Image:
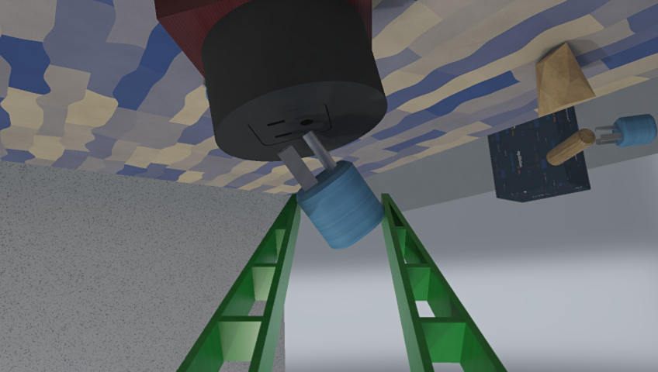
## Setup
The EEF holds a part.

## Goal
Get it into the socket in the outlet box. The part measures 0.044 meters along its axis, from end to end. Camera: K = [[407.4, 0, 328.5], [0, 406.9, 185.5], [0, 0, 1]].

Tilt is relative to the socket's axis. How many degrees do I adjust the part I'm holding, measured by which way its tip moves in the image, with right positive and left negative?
24°

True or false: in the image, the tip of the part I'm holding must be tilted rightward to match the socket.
True

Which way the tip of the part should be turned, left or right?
It should be turned to the right.

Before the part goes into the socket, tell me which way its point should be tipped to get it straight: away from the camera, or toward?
Away

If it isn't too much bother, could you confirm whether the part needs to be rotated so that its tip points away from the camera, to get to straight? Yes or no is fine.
Yes

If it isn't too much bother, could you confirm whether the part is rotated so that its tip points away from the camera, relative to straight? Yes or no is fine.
No
